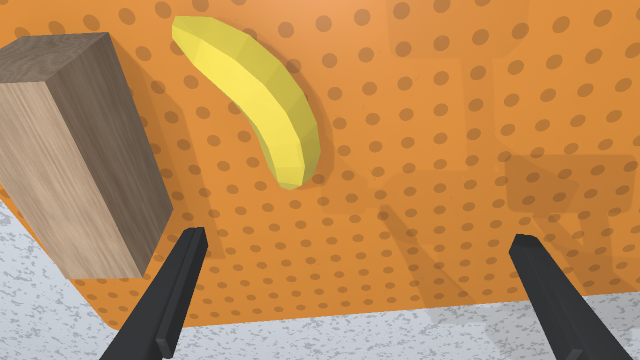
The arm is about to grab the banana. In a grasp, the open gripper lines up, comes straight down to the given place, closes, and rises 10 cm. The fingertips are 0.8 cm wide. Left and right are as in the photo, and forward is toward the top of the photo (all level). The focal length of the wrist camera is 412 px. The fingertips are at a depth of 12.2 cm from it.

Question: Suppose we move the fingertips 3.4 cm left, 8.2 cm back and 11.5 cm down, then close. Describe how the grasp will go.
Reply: The fingers miss it, and close on air.

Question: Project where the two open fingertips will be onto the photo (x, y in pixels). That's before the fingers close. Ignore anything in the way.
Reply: [219, 194] and [359, 197]
